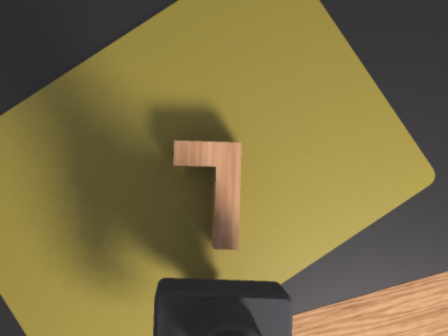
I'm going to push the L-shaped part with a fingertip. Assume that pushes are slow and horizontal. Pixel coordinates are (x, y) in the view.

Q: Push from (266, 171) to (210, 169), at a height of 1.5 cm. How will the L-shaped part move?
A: It slides, and turns counterclockwise by about 25° (seen from above).
